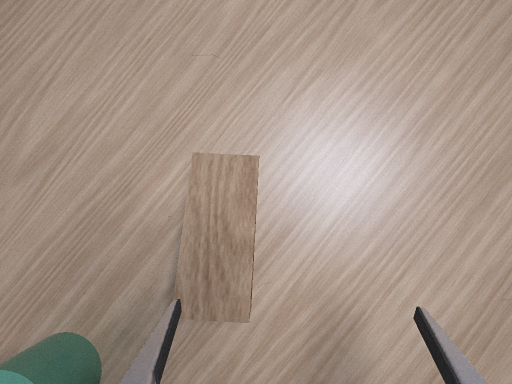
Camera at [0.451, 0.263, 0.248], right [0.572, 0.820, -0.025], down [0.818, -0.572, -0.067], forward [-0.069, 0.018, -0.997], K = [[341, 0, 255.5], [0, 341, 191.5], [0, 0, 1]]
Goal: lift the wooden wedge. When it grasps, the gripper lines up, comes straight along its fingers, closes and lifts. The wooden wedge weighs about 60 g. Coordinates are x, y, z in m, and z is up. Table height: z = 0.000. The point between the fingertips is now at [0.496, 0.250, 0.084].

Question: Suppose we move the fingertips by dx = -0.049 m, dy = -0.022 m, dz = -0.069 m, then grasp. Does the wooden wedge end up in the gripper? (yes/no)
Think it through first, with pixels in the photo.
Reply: Open fingertips: [138, 236] and [298, 241]
Their height above the table: 0.015 m
Way in: clear.
The fingers overlap it by 0.011 m from their tips.
Width at the pads: 0.048 m
Once gripped, the pads press on it head-on.
Weight: about 60 g
Center of mass: [218, 252]
The pads can hold that.
Answer: yes

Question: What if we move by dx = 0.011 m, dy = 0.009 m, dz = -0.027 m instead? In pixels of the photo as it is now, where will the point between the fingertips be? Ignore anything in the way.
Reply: [317, 301]

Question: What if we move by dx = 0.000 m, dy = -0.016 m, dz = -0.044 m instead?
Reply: [268, 303]

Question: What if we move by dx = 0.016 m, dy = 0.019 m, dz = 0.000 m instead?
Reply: [350, 313]

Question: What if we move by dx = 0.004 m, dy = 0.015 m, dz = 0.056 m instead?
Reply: [361, 339]

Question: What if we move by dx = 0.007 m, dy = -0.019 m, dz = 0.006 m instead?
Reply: [272, 350]

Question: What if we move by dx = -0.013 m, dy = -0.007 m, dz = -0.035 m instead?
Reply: [267, 280]

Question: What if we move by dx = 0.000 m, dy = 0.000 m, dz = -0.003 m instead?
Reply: [296, 306]
